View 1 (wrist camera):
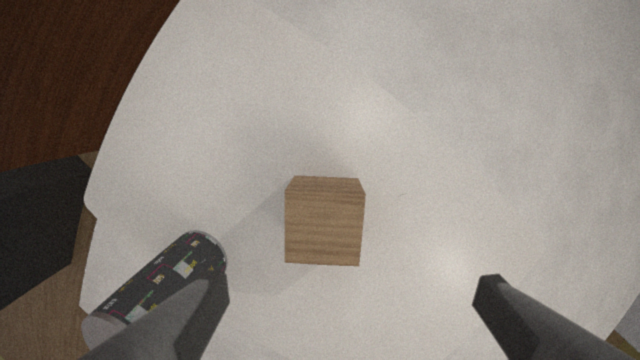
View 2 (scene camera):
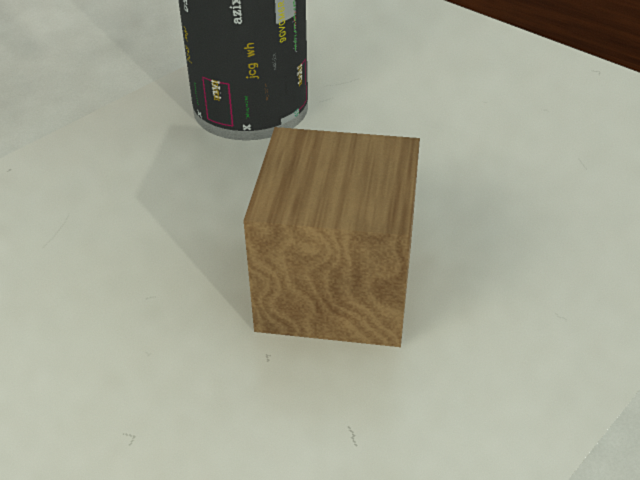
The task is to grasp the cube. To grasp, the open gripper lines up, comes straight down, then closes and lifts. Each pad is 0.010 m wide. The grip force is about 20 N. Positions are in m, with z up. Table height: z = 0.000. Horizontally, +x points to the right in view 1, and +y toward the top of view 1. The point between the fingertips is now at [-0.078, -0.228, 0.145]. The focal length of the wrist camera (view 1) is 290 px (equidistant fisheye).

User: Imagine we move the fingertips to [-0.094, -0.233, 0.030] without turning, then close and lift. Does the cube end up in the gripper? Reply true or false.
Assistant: true

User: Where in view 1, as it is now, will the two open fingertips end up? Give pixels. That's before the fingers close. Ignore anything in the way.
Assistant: [261, 202] and [377, 207]

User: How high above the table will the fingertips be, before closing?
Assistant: 0.030 m

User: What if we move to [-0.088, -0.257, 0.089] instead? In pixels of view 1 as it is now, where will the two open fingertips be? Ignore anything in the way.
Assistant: [251, 277] and [402, 282]

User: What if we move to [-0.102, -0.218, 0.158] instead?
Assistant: [139, 273] and [422, 294]

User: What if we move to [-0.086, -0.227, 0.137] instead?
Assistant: [215, 271] and [446, 279]
